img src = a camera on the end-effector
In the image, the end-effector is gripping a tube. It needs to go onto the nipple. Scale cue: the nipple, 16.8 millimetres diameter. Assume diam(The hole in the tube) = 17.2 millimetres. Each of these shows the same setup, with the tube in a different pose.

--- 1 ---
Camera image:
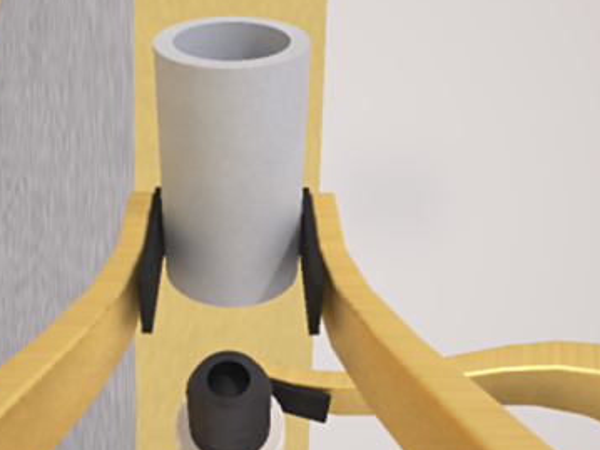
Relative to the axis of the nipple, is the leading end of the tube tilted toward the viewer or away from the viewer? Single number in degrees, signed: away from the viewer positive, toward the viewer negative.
-13

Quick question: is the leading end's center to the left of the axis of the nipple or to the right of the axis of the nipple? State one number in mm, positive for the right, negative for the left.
1.0

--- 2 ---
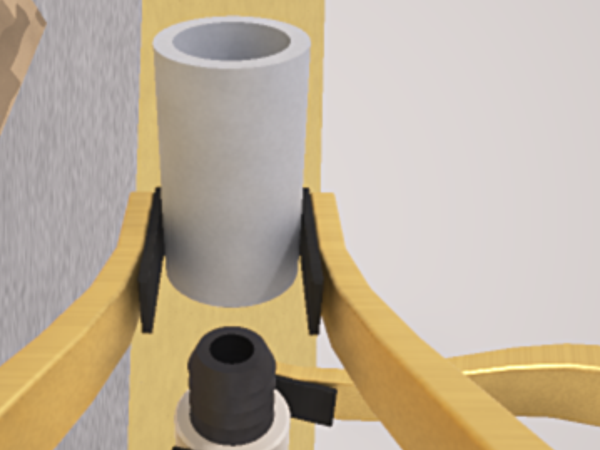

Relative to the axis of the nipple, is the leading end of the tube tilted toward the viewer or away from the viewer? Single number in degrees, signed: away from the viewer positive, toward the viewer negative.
0

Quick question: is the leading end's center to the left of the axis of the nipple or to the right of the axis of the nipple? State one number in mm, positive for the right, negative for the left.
0.0

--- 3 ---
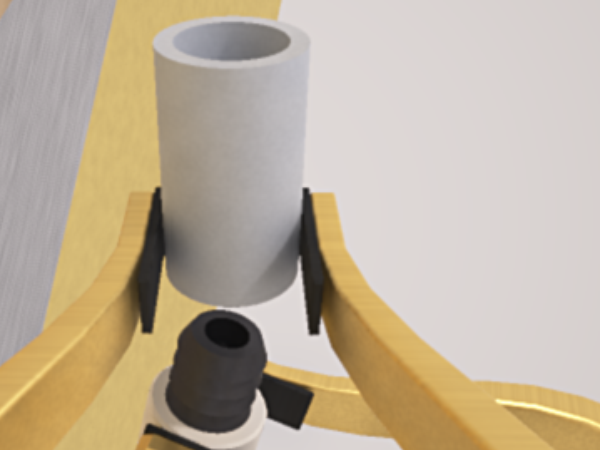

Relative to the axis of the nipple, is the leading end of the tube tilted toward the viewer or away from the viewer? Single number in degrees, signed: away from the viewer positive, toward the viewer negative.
3

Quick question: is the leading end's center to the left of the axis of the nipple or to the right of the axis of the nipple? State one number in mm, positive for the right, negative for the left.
-2.3

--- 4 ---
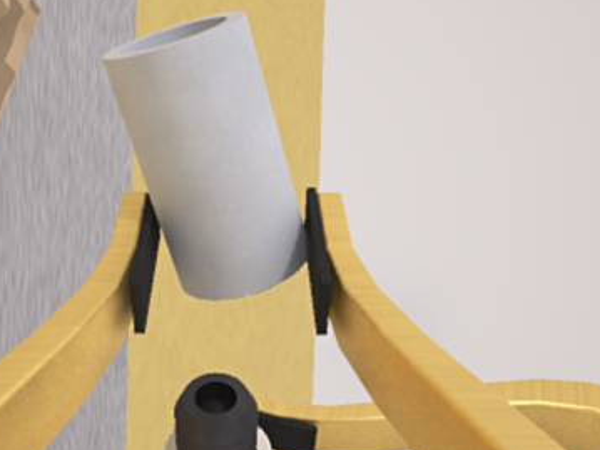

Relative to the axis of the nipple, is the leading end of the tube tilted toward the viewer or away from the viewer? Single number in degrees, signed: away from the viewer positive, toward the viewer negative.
-14

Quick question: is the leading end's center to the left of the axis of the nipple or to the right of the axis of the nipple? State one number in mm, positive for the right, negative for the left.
5.5

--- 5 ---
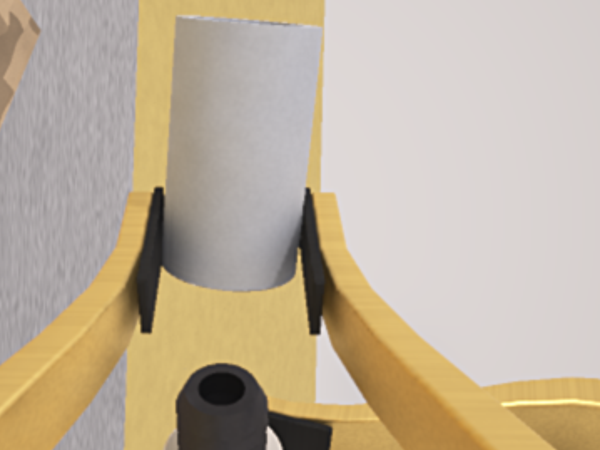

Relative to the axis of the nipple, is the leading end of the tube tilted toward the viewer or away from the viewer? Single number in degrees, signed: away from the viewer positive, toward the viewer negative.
-16

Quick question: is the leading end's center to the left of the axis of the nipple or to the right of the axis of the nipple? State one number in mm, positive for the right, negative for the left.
1.3

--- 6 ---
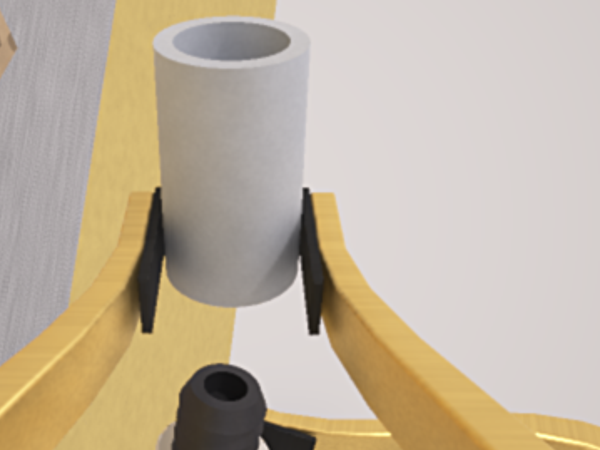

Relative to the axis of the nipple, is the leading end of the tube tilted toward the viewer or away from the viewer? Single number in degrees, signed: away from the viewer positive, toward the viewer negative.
5

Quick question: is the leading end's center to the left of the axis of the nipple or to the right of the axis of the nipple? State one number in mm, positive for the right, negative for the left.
-2.7

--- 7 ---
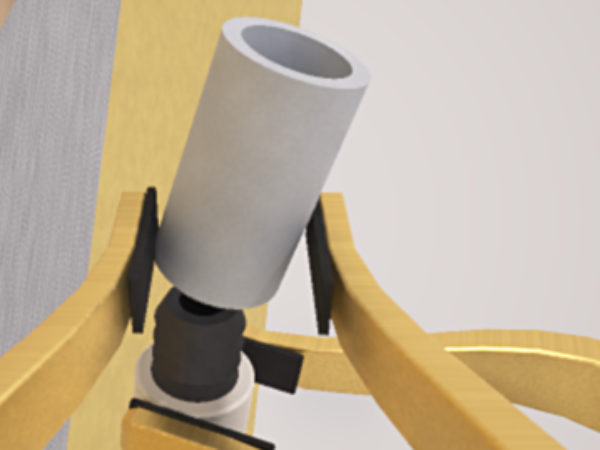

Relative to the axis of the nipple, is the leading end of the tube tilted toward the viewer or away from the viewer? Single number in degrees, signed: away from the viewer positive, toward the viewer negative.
0

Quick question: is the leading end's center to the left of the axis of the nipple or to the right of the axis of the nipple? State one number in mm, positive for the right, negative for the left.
1.8

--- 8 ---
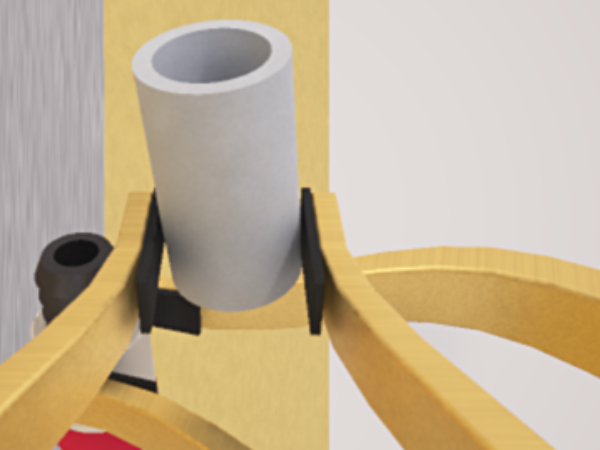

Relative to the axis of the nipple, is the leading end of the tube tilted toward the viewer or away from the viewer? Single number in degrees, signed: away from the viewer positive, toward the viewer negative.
3

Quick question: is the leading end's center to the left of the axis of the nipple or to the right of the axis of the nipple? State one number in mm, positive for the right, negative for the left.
28.1
